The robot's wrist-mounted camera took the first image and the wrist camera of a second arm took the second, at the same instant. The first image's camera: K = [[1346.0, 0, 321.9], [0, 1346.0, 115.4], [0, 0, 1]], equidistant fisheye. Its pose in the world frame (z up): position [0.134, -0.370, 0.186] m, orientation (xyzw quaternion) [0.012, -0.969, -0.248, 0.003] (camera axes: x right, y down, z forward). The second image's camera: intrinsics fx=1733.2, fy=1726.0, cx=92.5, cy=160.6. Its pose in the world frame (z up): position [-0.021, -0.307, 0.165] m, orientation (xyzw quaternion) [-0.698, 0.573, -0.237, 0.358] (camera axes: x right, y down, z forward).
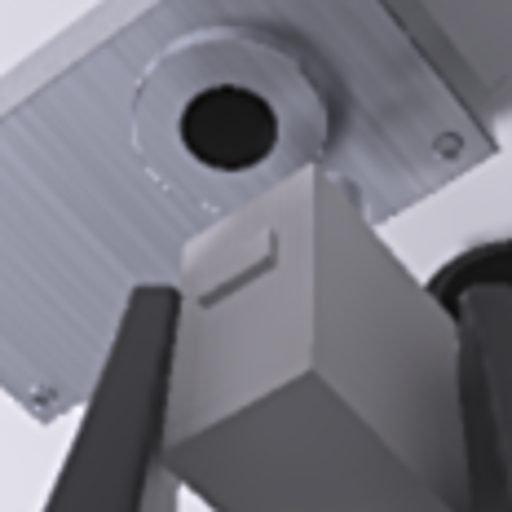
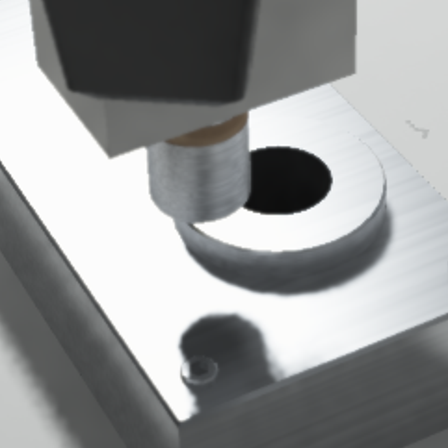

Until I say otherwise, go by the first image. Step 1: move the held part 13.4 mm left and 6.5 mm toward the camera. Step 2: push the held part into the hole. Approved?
Yes. It's already straight, so go ahead.
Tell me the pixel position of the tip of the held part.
(323, 207)
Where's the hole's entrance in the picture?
(228, 128)
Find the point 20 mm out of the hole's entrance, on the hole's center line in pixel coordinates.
(219, 207)
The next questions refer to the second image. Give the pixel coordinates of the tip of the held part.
(199, 191)
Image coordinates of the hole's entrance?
(277, 180)
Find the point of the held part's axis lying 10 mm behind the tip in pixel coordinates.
(196, 125)
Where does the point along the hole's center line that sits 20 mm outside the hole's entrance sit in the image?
(275, 51)
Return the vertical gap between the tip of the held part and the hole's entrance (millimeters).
8.3
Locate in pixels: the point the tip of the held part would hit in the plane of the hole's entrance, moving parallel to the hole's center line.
(202, 243)
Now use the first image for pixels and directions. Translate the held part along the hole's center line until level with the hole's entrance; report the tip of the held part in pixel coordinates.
(323, 175)
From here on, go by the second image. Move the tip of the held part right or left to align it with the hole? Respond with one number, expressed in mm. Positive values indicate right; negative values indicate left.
9.4
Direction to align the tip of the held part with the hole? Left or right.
Right
